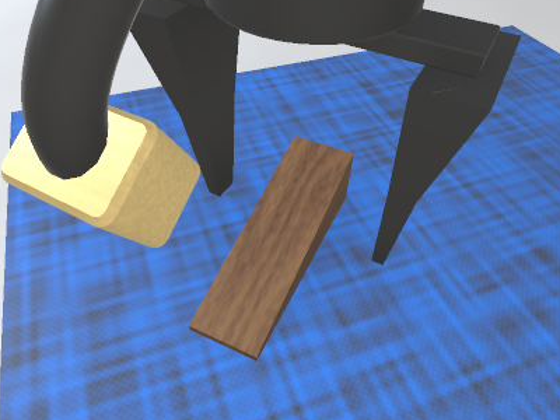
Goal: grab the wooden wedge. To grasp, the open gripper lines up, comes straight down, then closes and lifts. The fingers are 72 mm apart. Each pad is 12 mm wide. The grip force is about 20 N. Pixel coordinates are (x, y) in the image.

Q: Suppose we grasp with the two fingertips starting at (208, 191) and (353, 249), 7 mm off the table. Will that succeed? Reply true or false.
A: true
